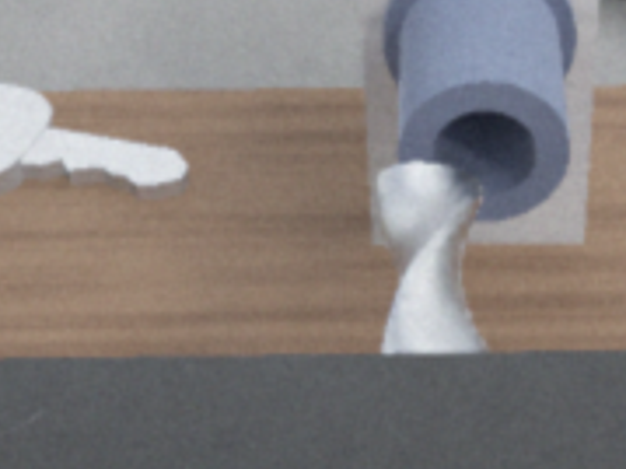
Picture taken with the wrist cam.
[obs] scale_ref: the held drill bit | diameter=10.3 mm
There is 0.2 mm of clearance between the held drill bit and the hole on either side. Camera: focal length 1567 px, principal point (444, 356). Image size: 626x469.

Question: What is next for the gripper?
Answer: Swing the held drill bit's rear end 2° to the left, pivoting on its leading end. Shift the held drill bit 5 mm to the right and 2 mm further from the camera. Then push it straight in.
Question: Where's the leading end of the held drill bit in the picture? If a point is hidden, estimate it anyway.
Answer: (430, 183)
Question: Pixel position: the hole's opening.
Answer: (484, 154)
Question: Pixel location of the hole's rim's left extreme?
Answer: (431, 155)
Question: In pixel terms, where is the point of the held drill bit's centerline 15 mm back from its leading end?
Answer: (436, 283)
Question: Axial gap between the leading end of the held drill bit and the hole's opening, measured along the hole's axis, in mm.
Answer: 7 mm
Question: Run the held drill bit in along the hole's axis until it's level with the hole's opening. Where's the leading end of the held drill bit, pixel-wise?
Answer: (430, 141)
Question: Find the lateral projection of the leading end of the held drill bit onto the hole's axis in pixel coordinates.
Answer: (485, 196)
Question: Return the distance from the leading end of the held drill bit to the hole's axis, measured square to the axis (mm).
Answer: 6
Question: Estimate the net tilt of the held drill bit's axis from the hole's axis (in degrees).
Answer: 2
